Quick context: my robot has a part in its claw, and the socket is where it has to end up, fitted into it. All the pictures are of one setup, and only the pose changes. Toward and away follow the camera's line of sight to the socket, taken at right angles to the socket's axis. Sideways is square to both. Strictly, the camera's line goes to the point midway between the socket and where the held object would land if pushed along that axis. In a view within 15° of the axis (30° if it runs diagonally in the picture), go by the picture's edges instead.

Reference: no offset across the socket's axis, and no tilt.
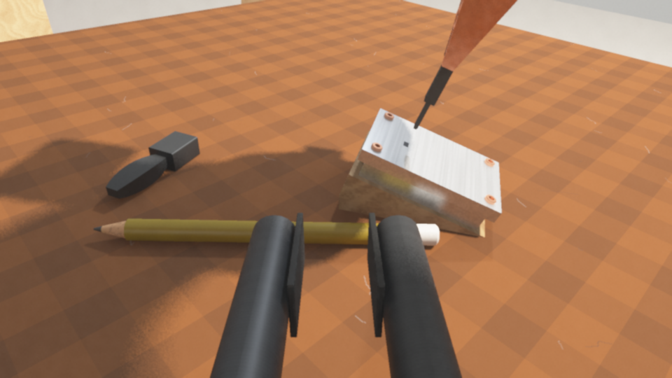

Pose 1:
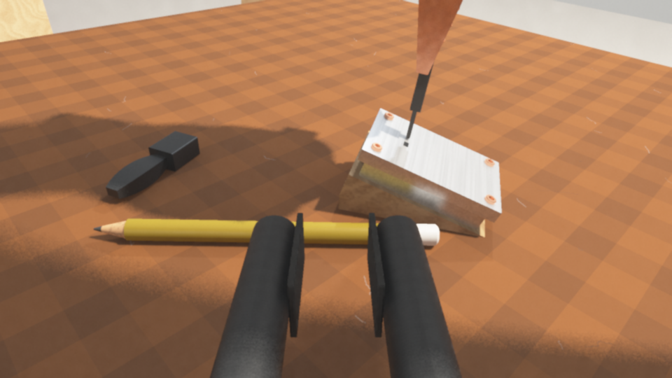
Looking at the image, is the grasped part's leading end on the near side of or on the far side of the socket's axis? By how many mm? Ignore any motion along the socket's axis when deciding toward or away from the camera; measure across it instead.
Far side, 5.8 mm

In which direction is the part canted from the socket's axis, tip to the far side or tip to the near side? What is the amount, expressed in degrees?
Near side, 4°
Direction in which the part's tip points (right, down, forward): [-0.16, 0.85, 0.51]
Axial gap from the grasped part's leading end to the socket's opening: 0.4 mm

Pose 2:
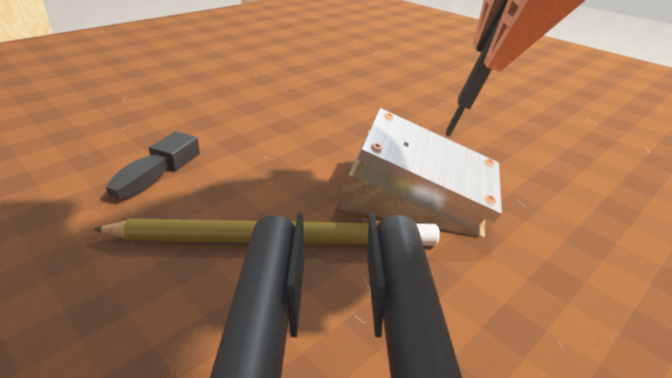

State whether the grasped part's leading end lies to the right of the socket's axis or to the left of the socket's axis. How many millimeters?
Right, 13.1 mm

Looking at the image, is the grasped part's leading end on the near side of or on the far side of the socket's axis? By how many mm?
Near side, 18.6 mm

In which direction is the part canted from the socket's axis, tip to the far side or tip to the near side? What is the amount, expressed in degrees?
Far side, 2°
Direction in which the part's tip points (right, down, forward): [-0.28, 0.73, 0.62]
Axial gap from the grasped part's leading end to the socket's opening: 22.4 mm
